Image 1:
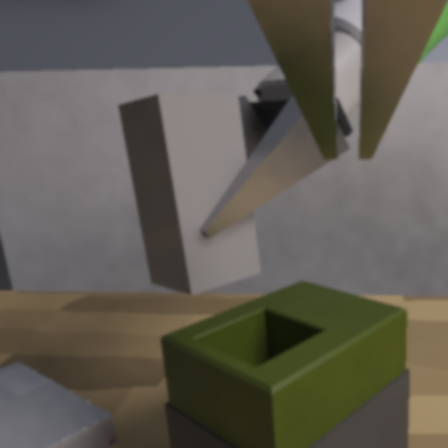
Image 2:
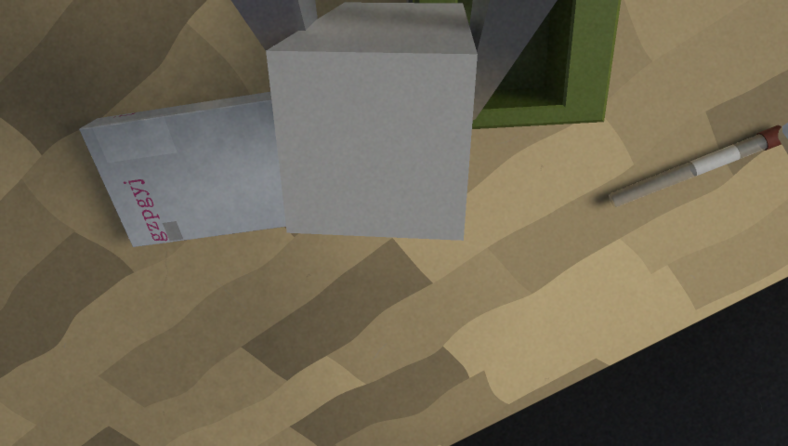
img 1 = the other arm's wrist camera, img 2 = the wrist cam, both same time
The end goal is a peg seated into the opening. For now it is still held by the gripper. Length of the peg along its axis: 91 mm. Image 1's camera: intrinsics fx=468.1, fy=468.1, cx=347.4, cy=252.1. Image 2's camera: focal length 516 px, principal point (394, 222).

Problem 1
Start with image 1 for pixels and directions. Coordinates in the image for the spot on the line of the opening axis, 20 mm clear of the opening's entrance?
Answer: (258, 294)
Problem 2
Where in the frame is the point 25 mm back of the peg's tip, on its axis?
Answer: (199, 232)
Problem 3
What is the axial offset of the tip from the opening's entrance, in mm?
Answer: 18.2
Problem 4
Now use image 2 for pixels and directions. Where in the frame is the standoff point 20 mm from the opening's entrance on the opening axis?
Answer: (524, 64)
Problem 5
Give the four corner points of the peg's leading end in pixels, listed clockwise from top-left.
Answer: (344, 2), (462, 3), (455, 119), (349, 117)
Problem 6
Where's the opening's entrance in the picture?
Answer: (513, 54)
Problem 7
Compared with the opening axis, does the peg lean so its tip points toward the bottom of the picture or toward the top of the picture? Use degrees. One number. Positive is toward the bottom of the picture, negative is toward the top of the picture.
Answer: 0
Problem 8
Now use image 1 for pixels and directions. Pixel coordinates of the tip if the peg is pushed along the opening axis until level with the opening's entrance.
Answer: (209, 309)
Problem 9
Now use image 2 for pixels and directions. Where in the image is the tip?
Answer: (402, 63)
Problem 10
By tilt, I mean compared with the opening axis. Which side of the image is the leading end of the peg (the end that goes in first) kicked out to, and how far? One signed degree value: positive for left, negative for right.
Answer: -5°
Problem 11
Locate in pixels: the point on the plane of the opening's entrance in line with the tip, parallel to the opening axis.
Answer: (402, 54)
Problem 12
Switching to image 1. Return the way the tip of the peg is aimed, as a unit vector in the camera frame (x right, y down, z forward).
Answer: [0.08, 0.97, 0.23]
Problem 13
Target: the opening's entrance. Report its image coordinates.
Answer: (260, 333)
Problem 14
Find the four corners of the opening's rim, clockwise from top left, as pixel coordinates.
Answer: (194, 337), (264, 308), (324, 329), (256, 365)
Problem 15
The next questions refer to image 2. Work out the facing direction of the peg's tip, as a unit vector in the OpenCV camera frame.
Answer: [0.09, -0.48, 0.87]
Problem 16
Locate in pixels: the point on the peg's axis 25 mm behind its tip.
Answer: (397, 79)
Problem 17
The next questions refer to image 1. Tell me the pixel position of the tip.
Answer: (206, 278)
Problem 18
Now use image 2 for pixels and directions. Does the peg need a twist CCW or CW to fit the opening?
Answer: It needs a 3° twist CCW.
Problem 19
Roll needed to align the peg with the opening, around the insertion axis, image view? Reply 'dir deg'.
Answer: ccw 3
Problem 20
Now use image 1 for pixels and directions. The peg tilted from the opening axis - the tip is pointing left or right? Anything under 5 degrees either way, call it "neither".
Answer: neither
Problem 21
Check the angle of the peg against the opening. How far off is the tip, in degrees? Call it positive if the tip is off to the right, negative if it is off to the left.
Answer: +3°
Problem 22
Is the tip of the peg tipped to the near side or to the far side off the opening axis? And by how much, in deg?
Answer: 4 degrees to the near side
